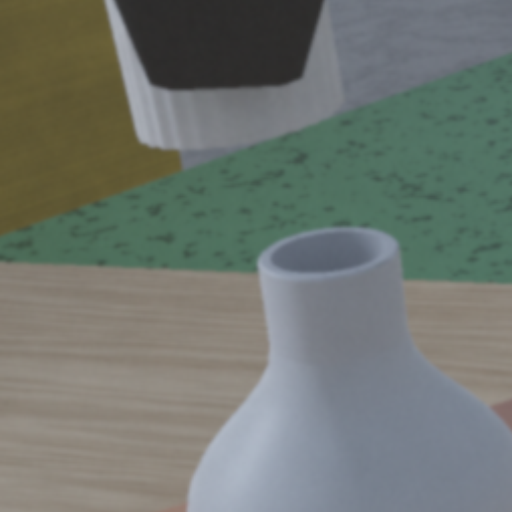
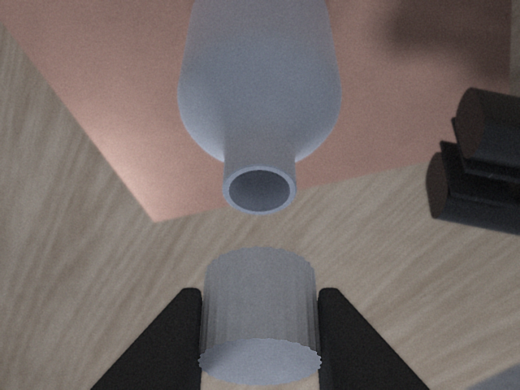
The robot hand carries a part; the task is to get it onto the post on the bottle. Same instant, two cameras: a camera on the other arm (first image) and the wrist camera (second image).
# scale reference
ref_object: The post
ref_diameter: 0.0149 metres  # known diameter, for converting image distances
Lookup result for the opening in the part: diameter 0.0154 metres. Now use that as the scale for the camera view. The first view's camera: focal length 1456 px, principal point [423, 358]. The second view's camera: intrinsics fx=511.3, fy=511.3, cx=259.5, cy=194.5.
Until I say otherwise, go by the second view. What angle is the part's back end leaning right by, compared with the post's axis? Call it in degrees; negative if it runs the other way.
0
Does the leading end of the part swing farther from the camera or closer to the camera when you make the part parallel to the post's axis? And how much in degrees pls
3° farther
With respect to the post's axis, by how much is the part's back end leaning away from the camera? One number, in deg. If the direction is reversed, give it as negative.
3
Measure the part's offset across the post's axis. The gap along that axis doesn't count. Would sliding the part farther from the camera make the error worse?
Yes
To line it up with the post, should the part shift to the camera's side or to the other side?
the camera's side
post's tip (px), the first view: [328, 251]
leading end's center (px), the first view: [241, 116]
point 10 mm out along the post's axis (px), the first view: [316, 159]
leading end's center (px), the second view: [260, 277]
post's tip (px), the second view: [259, 191]
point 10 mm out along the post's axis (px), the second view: [259, 231]
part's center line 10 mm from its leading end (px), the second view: [259, 326]
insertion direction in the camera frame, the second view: [0.00, -0.74, 0.68]
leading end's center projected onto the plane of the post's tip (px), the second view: [260, 214]
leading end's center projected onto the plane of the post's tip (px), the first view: [263, 260]
